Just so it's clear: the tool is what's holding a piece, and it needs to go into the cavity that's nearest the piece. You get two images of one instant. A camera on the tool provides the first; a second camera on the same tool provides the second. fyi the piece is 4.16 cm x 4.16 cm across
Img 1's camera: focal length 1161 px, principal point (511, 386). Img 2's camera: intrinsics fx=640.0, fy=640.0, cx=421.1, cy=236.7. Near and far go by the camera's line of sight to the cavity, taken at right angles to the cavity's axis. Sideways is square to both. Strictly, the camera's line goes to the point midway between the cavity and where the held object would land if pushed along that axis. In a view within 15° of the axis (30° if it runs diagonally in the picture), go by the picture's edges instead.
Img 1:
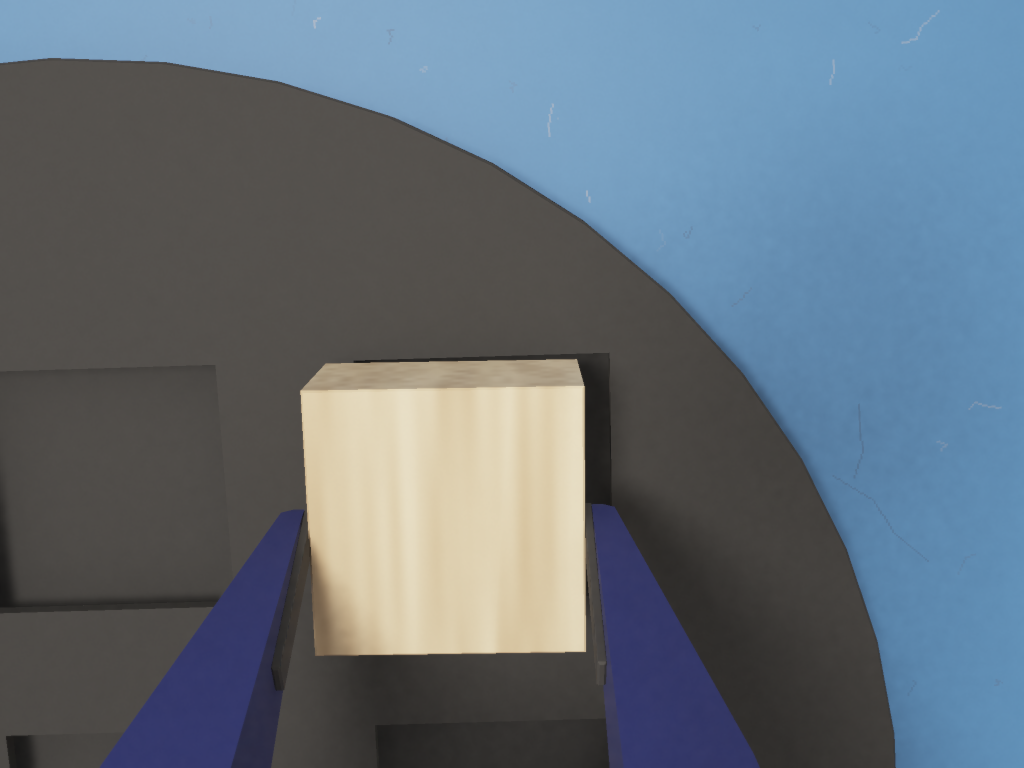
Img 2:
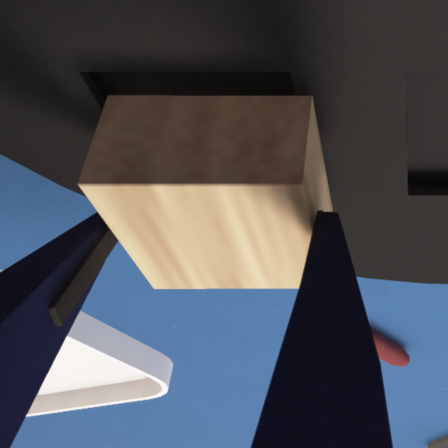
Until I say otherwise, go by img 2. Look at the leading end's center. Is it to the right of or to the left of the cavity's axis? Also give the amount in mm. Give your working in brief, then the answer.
Leading end at (234, 159), cavity at (213, 141)
Gap along the axis ≈ 4.4 mm
Pushed straight in, it lands at (236, 144)
Its miss has a component of 23.3 px to the right
Scale that way ≈ 4.47 px/mm
Offset = 23.3 / 4.47 = 5.2 mm
Answer: Right, 5.2 mm

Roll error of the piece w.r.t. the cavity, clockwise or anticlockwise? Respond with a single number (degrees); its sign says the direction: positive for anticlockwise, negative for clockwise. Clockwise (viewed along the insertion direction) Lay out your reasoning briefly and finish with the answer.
Across its leading end, its midline runs from (143, 159) to (323, 159)
Matched to the cavity, that would run from (144, 159) to (323, 158)
So it's rolled about 1° clockwise
Answer: -1
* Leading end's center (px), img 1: (454, 482)
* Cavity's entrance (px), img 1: (486, 480)
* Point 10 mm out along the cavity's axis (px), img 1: (484, 496)
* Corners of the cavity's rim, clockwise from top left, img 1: (353, 360), (609, 352), (613, 595), (367, 602)
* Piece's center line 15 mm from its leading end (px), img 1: (449, 508)
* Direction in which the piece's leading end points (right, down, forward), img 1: [0.01, -0.20, 0.98]
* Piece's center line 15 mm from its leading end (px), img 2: (224, 212)
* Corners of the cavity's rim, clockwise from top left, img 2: (79, 72), (290, 71), (318, 195), (153, 195)
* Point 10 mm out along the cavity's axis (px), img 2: (206, 175)
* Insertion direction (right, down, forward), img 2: [0.00, -0.85, 0.53]
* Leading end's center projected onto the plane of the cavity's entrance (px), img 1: (456, 475)

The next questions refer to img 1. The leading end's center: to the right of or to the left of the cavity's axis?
Left

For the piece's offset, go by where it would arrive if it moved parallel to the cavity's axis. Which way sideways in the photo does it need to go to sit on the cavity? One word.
right
